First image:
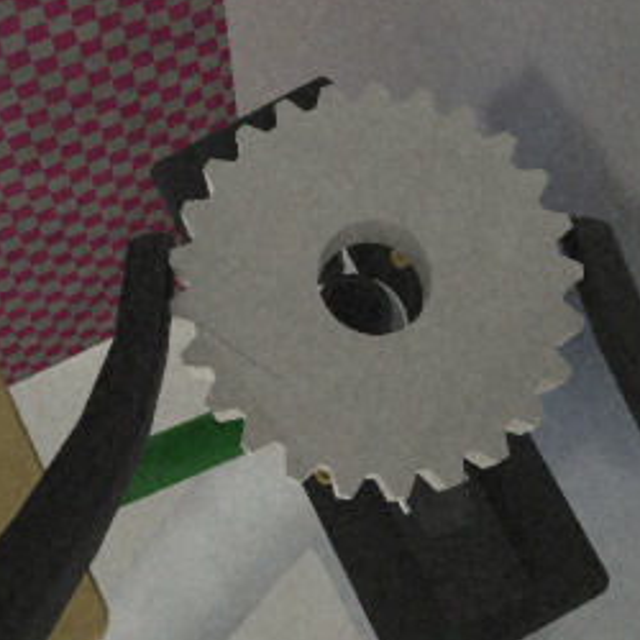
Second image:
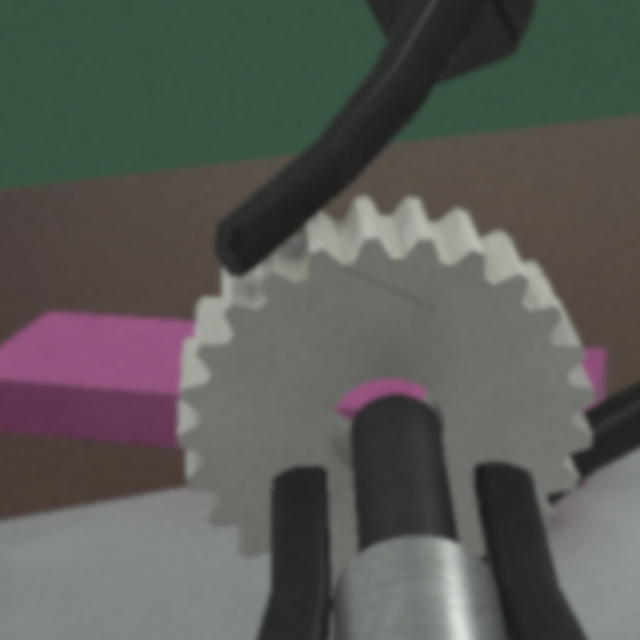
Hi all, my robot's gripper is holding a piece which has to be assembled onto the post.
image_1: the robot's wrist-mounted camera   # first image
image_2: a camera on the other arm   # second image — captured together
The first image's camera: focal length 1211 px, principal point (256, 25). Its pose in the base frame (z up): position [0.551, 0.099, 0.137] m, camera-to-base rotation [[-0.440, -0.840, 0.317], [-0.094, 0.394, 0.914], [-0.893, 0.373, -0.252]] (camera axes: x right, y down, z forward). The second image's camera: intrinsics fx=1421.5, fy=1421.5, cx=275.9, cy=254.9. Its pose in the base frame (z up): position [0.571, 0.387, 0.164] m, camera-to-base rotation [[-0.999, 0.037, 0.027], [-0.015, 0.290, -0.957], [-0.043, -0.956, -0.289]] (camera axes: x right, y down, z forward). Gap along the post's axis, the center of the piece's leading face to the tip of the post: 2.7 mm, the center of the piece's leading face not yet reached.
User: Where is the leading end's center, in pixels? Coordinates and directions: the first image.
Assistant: (369, 295)

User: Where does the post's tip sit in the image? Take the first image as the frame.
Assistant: (353, 312)

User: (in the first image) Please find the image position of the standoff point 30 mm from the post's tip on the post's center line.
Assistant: (347, 286)

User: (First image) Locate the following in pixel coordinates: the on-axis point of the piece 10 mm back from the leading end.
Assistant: (374, 279)

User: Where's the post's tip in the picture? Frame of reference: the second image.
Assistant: (394, 424)

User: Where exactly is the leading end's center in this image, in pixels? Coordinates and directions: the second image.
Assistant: (386, 429)

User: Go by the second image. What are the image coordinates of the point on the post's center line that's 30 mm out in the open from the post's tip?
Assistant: (378, 284)

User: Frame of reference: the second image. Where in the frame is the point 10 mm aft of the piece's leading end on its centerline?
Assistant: (377, 385)

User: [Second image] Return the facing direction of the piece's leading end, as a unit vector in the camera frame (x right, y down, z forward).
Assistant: [0.04, 0.40, -0.92]

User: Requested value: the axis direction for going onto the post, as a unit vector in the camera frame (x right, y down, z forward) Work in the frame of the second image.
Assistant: [-0.01, 0.48, -0.88]

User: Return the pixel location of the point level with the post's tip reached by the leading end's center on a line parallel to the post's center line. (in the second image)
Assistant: (388, 444)

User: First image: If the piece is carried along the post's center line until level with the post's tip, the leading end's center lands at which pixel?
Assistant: (369, 297)

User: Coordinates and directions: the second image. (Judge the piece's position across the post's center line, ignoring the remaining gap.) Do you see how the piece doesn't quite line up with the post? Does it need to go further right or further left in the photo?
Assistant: It needs to go further right.

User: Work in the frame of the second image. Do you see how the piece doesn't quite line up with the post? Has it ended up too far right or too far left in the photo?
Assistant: It's ended up too far left.

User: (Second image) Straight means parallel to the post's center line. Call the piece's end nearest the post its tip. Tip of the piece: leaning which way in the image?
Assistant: Right

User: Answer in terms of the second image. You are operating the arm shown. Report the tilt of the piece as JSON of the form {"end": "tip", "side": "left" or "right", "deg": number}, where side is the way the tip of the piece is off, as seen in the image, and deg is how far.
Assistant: {"end": "tip", "side": "right", "deg": 3}

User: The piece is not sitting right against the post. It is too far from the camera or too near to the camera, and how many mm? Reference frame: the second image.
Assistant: Too far from the camera, by 2.5 mm.

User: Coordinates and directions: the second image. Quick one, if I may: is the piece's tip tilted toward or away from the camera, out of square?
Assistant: Toward

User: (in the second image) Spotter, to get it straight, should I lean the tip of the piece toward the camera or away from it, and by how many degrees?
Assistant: Away from the camera, 5°
